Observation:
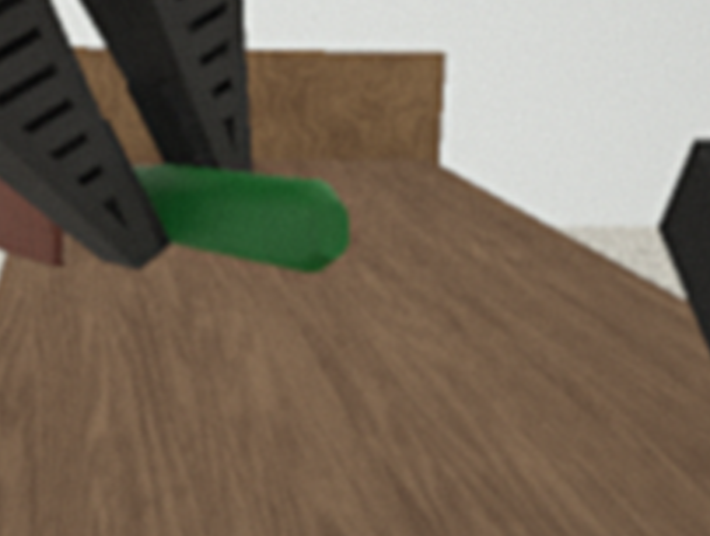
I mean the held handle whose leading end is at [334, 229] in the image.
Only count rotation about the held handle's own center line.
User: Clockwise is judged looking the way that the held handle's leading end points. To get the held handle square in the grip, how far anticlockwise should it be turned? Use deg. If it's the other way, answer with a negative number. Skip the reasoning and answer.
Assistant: -27

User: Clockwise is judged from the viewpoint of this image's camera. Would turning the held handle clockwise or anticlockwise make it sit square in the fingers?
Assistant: anticlockwise

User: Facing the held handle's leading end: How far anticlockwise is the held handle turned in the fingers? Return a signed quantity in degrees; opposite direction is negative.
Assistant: -27
